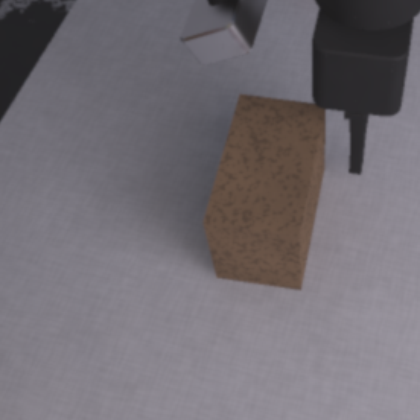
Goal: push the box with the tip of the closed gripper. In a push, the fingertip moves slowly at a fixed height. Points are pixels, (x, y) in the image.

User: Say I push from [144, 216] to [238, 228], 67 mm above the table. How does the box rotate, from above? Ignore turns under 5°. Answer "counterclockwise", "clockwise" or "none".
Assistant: counterclockwise
